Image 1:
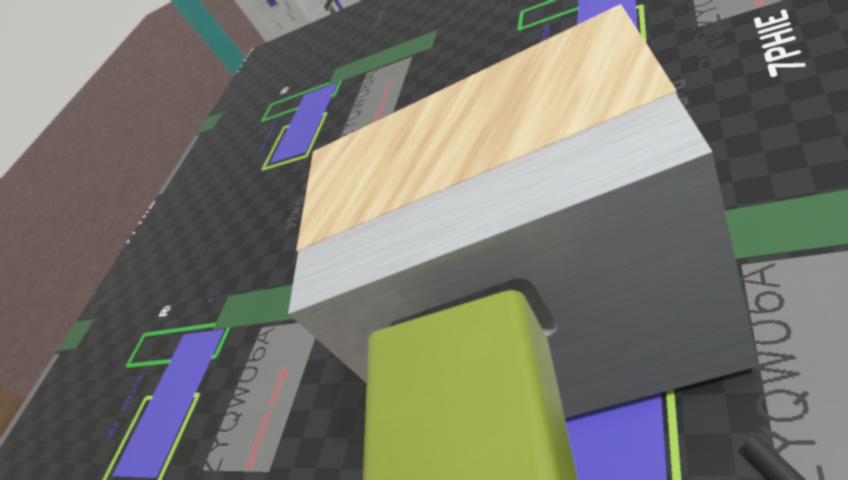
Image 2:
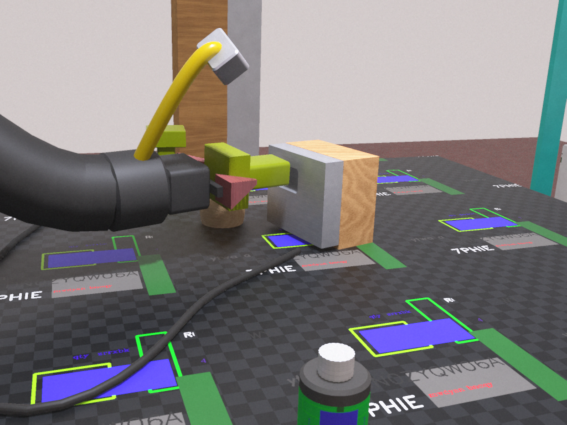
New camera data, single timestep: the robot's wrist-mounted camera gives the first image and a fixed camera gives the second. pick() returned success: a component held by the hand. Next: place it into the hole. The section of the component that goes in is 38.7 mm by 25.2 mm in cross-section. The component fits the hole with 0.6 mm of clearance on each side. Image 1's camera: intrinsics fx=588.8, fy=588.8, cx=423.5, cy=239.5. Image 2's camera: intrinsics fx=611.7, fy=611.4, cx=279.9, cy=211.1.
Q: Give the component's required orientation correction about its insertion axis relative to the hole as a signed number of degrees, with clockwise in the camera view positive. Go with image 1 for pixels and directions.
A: -3°

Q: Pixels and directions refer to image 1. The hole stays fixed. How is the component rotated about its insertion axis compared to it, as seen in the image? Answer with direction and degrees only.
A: clockwise 3 degrees

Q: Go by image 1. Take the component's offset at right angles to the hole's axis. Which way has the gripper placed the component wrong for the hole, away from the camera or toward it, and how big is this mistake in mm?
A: Toward the camera, 9.3 mm.

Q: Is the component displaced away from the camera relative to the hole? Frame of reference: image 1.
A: No

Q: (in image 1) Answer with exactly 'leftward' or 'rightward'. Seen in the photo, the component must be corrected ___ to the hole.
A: rightward

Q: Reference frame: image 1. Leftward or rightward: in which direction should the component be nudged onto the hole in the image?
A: Rightward

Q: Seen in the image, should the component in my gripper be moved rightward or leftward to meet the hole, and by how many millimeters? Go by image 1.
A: Rightward, 3.9 mm
